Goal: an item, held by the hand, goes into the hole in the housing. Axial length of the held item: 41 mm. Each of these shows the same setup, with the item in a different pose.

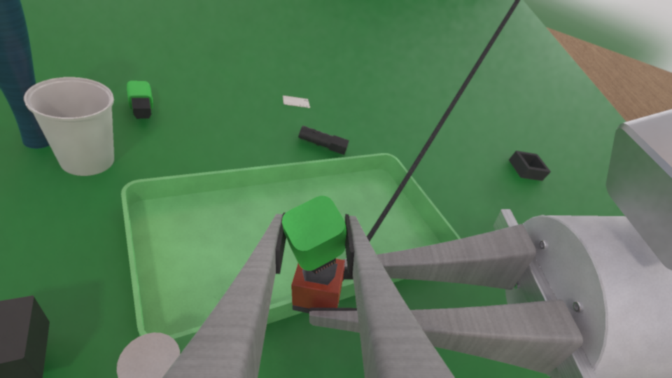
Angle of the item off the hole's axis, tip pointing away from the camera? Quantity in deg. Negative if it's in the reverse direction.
19.9

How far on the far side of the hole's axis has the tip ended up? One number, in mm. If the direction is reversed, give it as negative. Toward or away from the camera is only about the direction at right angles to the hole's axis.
0.1

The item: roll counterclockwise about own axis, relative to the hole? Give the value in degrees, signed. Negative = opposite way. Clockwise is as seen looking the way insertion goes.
39.4
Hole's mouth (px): (319, 271)

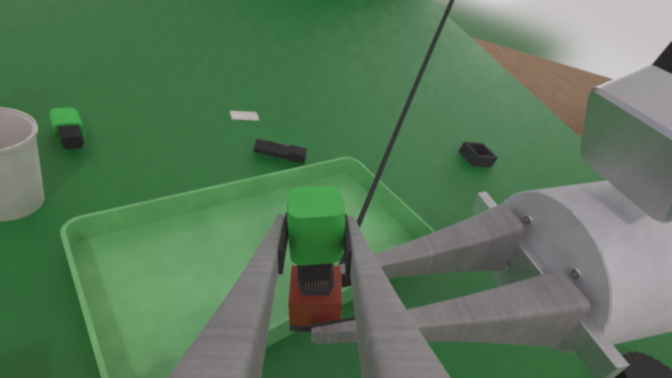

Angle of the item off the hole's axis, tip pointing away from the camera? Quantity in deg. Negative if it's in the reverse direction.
-1.1

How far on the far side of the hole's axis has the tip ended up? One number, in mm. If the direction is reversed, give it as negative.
1.8

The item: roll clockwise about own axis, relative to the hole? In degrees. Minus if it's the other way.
-6.4
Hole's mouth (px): (315, 282)

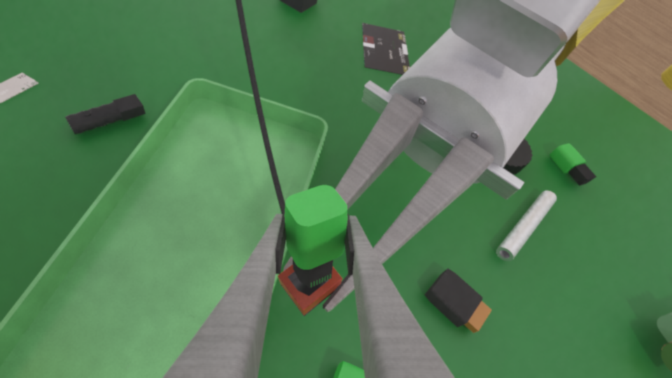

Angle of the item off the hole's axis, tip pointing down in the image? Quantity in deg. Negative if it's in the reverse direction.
21.4

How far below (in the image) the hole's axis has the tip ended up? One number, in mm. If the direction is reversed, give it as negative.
-0.6

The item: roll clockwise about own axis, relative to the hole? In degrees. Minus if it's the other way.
11.1
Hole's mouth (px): (310, 277)

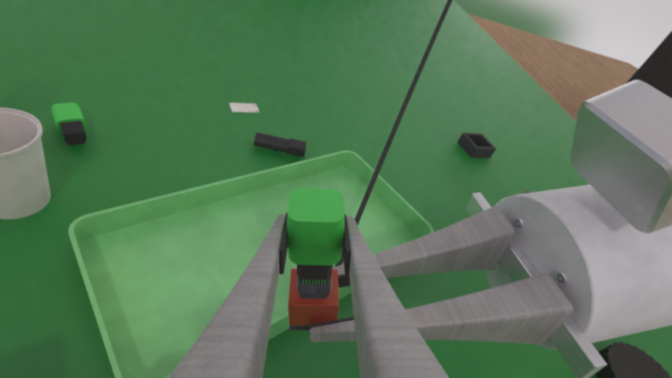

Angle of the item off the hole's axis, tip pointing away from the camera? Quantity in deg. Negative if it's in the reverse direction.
0.0

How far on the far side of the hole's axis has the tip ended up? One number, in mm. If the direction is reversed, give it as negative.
0.0

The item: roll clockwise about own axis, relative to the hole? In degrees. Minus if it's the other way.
0.0
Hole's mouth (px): (314, 286)

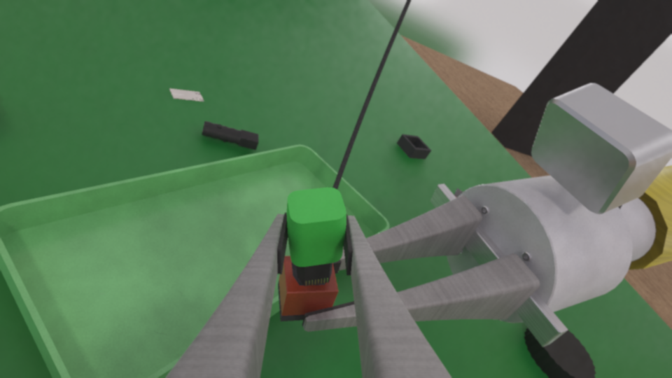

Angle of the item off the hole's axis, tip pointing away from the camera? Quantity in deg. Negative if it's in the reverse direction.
3.6

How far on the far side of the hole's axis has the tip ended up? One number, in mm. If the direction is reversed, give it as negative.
-0.4

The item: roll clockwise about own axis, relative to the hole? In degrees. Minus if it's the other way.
-1.9
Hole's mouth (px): (310, 272)
